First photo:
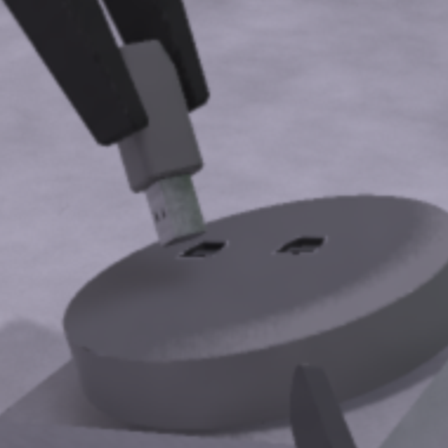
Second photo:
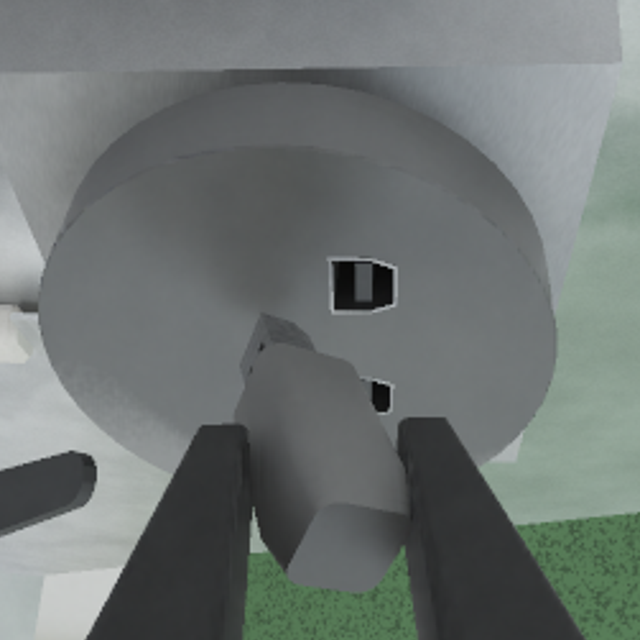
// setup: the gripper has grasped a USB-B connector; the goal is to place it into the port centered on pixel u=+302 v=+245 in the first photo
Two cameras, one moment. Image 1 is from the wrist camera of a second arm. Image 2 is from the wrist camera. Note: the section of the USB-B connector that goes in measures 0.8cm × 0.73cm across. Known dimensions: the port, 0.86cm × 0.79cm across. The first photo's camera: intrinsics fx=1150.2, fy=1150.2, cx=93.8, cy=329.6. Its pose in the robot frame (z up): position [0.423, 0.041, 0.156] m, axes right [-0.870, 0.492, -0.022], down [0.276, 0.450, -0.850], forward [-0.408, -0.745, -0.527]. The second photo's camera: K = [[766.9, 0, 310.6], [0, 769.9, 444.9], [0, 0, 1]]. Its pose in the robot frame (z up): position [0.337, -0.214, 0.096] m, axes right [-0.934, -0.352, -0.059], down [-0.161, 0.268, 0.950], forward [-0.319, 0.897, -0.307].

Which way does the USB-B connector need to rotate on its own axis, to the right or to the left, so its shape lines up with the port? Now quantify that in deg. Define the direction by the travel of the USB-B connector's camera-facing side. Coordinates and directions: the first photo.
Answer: 28.0° right

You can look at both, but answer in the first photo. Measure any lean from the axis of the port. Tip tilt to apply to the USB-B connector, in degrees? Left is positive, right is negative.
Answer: +2.7°

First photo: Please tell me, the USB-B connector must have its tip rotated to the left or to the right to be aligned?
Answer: To the left.

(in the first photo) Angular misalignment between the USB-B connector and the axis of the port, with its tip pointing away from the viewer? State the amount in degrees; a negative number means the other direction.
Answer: -23.7

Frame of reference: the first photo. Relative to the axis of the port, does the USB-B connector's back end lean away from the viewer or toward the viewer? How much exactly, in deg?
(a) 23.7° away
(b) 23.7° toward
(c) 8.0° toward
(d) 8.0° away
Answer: a

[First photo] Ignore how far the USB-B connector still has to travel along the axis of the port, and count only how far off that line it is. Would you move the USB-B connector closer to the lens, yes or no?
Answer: Yes

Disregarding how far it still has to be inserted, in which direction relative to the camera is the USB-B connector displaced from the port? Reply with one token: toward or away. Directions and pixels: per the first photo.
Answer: away
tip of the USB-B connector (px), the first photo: x=185, y=239
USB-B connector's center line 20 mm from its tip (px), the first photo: x=156, y=141
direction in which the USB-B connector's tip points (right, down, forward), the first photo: [0.28, 0.96, -0.06]
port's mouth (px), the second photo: x=364, y=397
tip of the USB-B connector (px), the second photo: x=275, y=345
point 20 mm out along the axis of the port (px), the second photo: x=358, y=508
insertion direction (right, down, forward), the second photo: [0.08, -0.81, 0.59]
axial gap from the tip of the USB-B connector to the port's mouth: 6.8 mm
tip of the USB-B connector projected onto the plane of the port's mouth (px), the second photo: x=280, y=309
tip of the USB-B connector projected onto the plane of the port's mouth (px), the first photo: x=193, y=271

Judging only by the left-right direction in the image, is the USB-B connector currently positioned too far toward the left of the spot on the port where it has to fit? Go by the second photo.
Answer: Yes
